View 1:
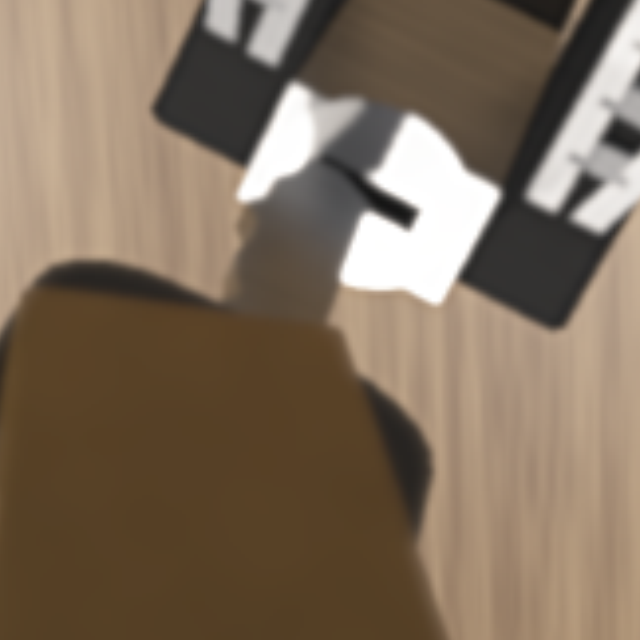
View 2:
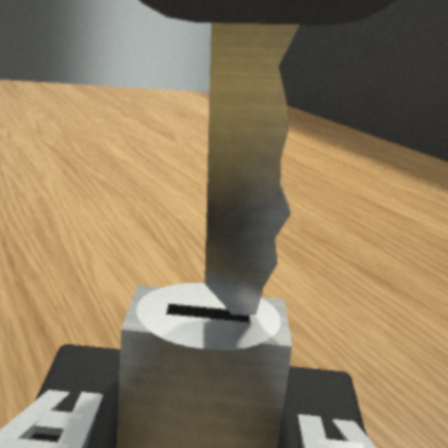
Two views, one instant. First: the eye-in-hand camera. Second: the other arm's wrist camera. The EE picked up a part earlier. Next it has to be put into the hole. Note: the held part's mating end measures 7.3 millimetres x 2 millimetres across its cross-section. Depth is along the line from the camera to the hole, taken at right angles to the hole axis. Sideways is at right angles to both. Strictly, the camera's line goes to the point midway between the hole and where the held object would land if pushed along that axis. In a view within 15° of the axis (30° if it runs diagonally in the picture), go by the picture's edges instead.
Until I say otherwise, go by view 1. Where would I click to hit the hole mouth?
(365, 194)
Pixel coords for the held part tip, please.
(318, 176)
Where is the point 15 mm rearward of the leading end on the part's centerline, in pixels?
(277, 269)
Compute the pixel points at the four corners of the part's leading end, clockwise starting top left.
(309, 155), (340, 170), (327, 196), (296, 181)
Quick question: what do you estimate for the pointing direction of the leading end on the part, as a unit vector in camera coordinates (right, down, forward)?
[0.22, -0.25, 0.94]
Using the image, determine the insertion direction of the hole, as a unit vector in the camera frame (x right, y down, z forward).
[0.31, -0.33, 0.89]
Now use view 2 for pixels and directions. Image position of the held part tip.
(243, 308)
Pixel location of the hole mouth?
(208, 313)
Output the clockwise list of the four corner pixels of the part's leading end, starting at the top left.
(232, 302), (255, 303), (256, 315), (231, 314)
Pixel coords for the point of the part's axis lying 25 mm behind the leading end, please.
(261, 20)
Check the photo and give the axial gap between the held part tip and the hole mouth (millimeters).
0.8 mm
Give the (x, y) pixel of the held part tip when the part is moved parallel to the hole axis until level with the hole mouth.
(243, 316)
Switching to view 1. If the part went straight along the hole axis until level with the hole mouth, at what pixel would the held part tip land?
(321, 170)
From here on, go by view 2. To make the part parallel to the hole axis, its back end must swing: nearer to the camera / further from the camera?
Further
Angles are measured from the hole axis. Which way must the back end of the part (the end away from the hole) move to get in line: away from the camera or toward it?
Away from the camera
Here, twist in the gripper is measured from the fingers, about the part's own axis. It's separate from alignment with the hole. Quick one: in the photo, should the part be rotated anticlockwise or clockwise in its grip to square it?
It should be rotated anticlockwise in its grip.
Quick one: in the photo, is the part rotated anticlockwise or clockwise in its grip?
It's rotated clockwise in its grip.
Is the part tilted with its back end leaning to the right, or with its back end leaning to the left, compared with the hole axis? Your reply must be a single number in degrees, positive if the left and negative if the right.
2.8
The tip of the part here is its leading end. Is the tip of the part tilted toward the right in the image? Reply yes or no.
yes
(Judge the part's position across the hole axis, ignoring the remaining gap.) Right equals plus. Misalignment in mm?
3.2 mm
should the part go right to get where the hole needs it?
no
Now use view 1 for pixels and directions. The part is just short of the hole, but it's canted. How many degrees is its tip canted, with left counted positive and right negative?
+2.8°
